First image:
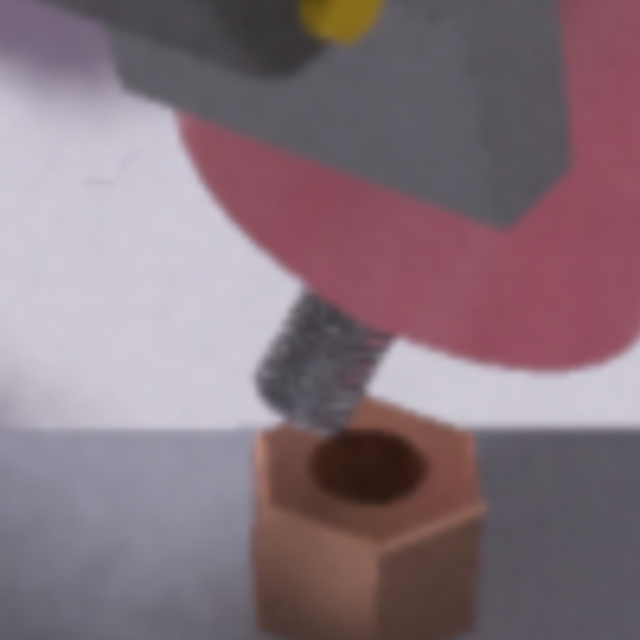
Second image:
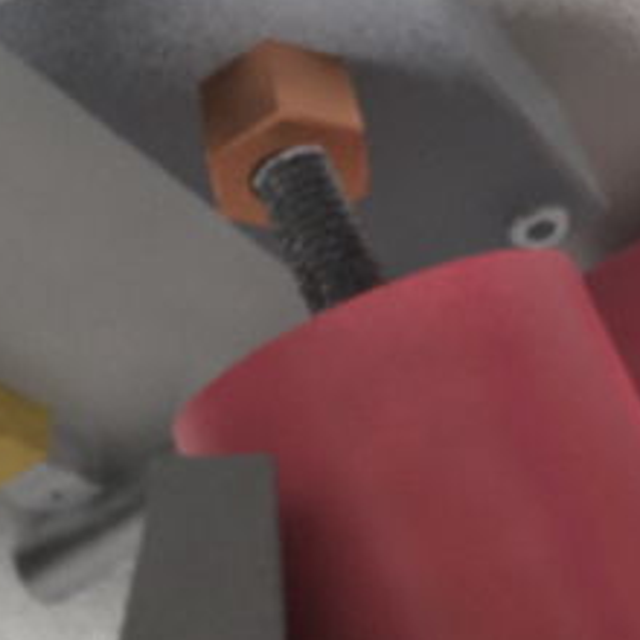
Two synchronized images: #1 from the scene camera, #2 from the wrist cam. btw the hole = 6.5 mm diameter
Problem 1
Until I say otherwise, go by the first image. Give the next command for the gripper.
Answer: Tilt the grasped table leg's tail end 22.2° left and 4.5° toward the camera, pivoting on its leading end. Shift the grasped table leg 4 mm right and 2 mm toward the camera. Then slide it straight in.
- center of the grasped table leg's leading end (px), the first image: [299, 399]
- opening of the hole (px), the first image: [368, 466]
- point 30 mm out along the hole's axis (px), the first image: [393, 23]
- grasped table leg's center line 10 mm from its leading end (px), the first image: [376, 264]
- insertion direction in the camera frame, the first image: [0.05, 0.81, 0.59]
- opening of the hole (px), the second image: [290, 178]
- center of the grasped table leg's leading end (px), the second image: [290, 167]
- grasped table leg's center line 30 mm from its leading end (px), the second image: [482, 592]
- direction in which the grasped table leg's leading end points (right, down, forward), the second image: [-0.35, -0.80, 0.49]
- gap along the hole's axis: 3 mm
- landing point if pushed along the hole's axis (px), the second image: [284, 139]
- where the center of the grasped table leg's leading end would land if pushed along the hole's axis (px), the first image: [297, 440]
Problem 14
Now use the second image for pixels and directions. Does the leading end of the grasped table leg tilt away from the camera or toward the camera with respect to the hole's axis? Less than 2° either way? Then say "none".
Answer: toward
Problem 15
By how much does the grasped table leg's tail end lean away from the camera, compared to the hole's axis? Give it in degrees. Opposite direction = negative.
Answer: 19.0
